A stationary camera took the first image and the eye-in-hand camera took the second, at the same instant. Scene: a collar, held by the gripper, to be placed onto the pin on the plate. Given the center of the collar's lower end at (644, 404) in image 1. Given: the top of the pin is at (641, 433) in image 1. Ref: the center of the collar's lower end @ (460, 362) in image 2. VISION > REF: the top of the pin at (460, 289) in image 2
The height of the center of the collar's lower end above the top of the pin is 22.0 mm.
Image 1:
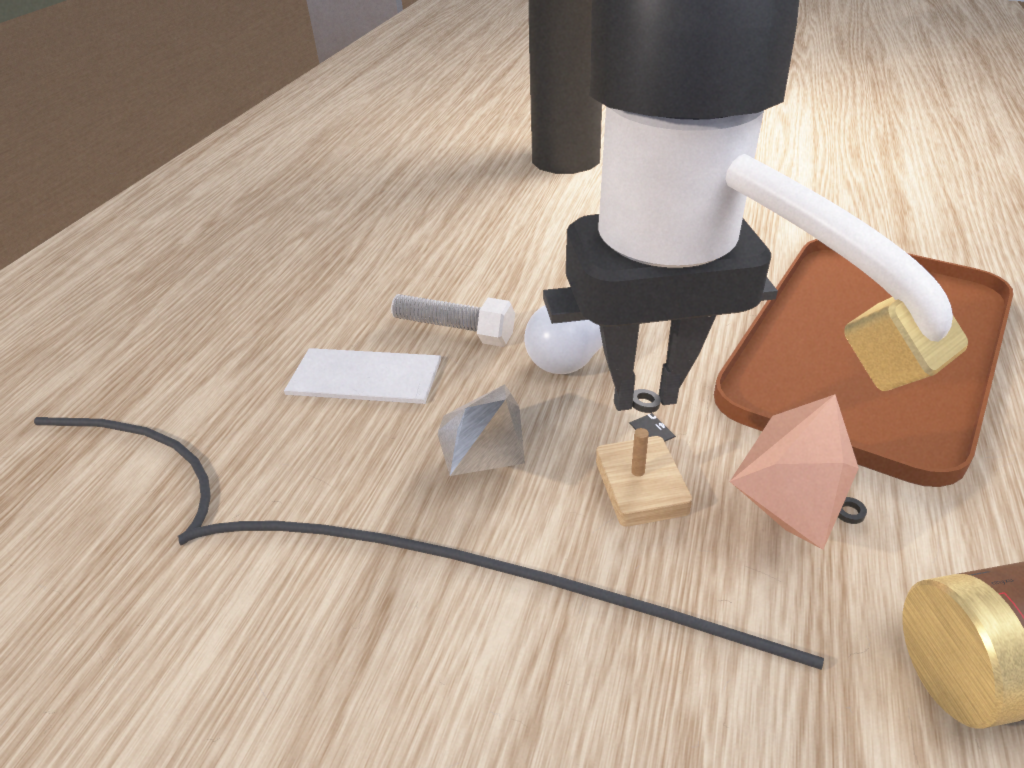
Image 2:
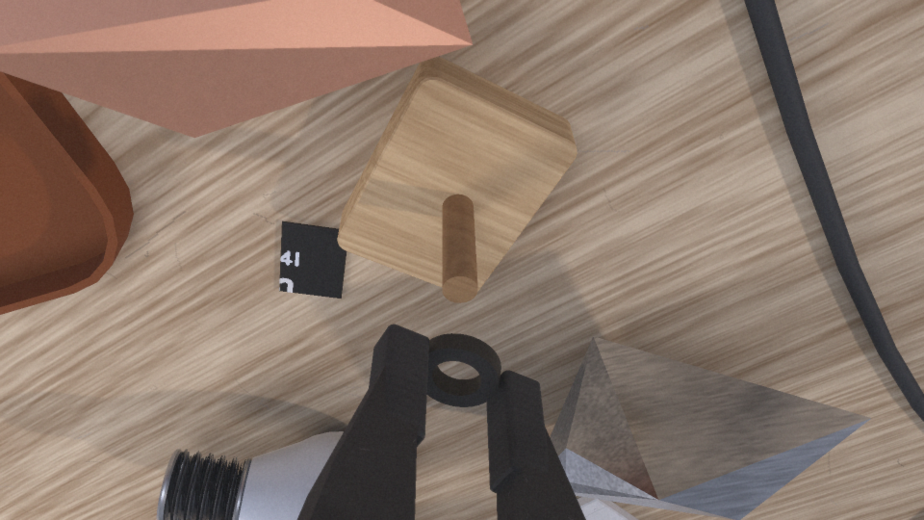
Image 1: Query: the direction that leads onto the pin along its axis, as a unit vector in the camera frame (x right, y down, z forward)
[0.05, 0.77, 0.64]
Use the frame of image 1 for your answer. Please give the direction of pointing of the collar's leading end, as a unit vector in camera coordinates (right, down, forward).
[-0.10, 0.82, 0.57]
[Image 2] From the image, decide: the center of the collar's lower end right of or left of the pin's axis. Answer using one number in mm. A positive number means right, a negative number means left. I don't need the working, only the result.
-0.4
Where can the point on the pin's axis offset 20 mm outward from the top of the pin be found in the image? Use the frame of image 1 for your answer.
(643, 407)
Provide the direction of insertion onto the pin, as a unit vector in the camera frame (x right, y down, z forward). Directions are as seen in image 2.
[-0.02, -0.64, 0.76]
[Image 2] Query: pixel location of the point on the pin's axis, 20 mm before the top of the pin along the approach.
(461, 354)
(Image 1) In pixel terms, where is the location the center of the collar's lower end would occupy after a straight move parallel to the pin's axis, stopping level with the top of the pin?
(641, 432)
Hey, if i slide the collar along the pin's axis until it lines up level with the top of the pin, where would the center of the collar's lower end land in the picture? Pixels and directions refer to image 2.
(458, 290)
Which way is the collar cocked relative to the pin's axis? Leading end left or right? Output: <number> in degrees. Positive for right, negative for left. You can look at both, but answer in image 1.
-7
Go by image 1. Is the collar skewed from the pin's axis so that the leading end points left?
Yes
